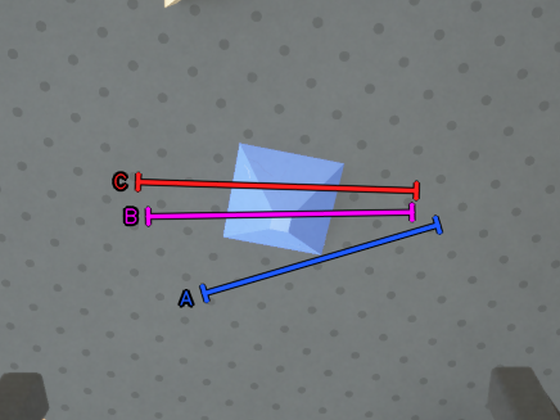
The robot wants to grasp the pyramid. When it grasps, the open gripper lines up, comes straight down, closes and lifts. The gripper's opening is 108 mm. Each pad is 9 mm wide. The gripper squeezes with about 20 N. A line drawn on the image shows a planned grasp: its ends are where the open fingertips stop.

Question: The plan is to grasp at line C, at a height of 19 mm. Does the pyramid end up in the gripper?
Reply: No
